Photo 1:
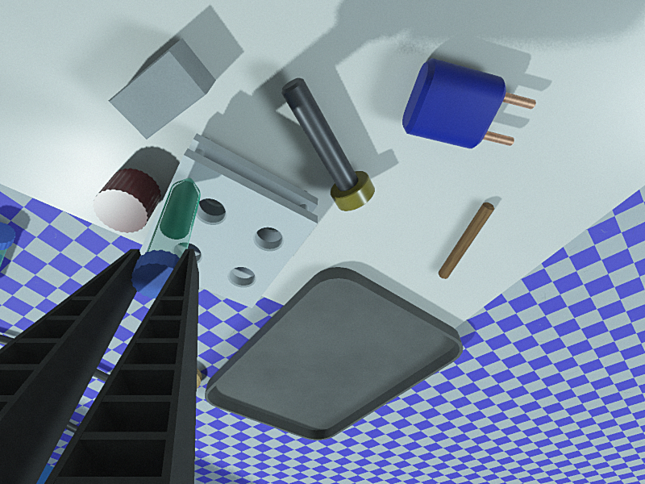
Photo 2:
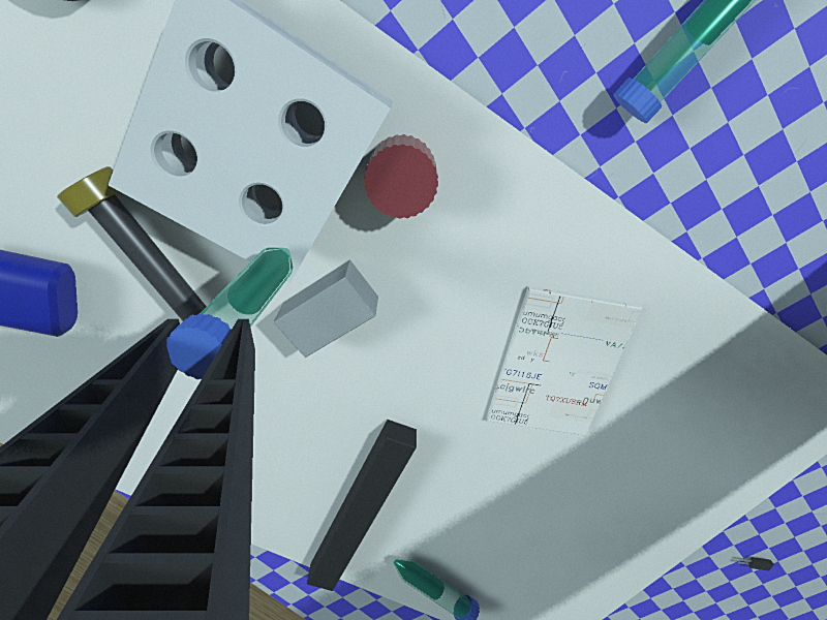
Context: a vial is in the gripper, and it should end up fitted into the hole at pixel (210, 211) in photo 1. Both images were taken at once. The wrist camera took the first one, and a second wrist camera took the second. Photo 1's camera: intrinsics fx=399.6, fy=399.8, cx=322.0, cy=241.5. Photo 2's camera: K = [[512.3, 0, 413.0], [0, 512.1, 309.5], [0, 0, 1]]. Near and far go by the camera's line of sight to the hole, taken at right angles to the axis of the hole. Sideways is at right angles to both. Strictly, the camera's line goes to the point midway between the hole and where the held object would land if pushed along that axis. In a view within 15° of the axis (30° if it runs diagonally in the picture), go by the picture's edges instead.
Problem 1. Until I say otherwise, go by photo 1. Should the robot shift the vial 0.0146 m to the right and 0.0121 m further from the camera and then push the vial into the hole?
Not yet. Swing the vial's back end 4.9° to the left and 4.2° further from the camera, pivoting on its tip. Then make that move, and push it straight in.
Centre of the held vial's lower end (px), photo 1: [189, 180]
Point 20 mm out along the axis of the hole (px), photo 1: [200, 236]
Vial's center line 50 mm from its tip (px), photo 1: [168, 246]
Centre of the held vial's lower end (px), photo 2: [285, 251]
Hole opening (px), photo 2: [261, 205]
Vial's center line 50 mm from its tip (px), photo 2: [229, 317]
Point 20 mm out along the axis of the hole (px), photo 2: [245, 222]
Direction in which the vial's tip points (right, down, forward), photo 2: [0.11, -0.48, 0.87]
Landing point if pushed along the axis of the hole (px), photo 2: [285, 251]
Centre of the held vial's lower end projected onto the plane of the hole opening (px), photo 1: [189, 180]
